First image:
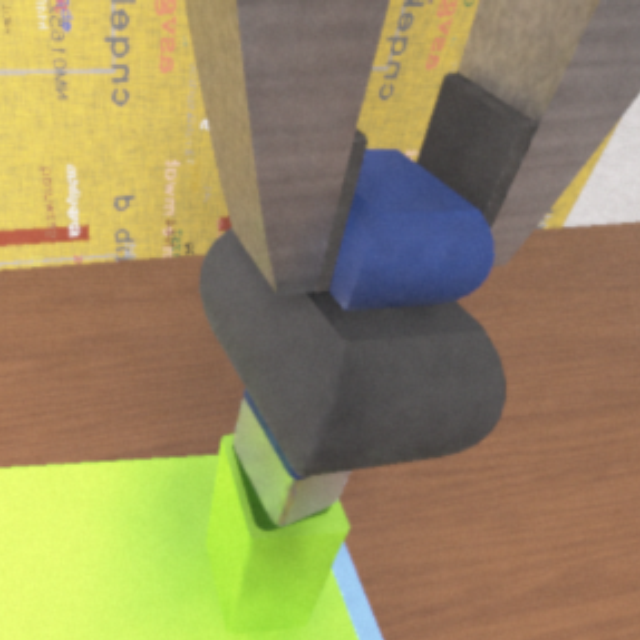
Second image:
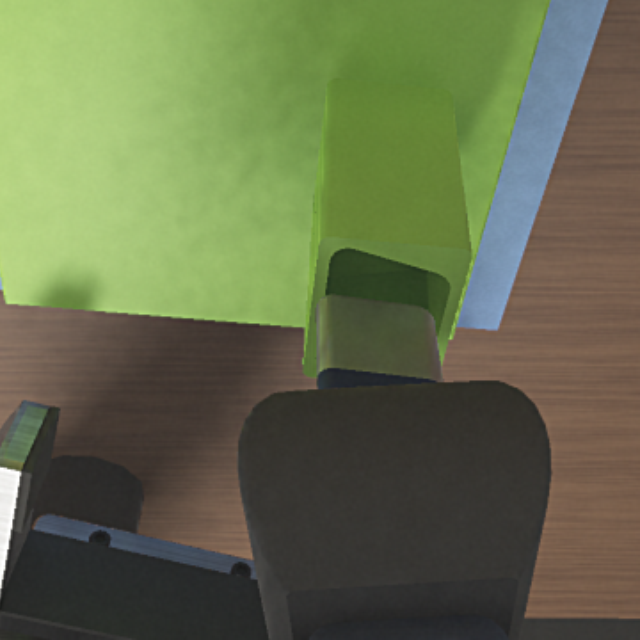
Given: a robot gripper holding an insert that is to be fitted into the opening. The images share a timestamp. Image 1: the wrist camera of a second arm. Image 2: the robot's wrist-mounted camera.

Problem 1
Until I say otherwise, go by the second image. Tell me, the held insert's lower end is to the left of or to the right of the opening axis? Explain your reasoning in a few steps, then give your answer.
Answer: Tip at [375, 350], opening at [382, 317]
Gap along the axis ≈ 3.7 mm
Pushed straight in, it lands at [375, 330]
Its miss has a component of 6.9 px to the left
Scale that way ≈ 7.1 px/mm
Offset = 6.9 / 7.1 = 1.0 mm
Answer: Left

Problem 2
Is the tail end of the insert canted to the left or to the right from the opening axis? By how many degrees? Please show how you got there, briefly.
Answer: Tip at [375, 350]
30 mm back along its center line: [392, 552]
If it were straight, that would be at [378, 554]
The difference has a component of 13.9 px to the right
At about 8.74 px/mm, that's 13.9 / 8.74 = 1.6 mm
Its tail end leans asin(1.6 / 30) = 3° that way, so its tip points to the left
Answer: 3° right

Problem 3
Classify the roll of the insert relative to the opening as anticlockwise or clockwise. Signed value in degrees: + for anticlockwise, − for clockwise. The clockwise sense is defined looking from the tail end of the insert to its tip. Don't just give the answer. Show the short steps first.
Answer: Across its tip, its midline runs from [322, 353] to [429, 347]
Matched to the opening, that would run from [322, 348] to [428, 352]
So it's rolled about 8° anticlockwise
Answer: 8

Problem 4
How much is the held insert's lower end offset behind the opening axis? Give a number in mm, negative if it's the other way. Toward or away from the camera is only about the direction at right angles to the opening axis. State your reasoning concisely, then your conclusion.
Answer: The second image: tip at [375, 350], opening at [382, 317]
The first image: tip at [286, 478], opening at [282, 480]
Let g be the gap along the axis, d the offset away from the second image's camera, and s the offset to the right in the second image
s ≈ -1.0 mm
In the second image it looks 4.5 mm out along the axis: 0.75 g + 0.66 d = 4.5
In the first image it looks 0.7 mm out along the axis: 0.71 g - 0.58 d + 0.39 s = 0.7
Solving: g = 3.7 mm, d = 2.6 mm
Answer: 2.6

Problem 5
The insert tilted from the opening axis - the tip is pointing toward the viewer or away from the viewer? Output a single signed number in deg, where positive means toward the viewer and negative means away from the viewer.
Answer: -1
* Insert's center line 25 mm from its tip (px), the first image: [323, 371]
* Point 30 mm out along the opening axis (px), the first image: [317, 356]
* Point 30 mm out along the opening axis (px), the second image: [386, 513]
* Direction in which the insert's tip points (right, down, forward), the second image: [-0.05, -0.66, 0.75]
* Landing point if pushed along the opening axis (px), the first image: [283, 490]
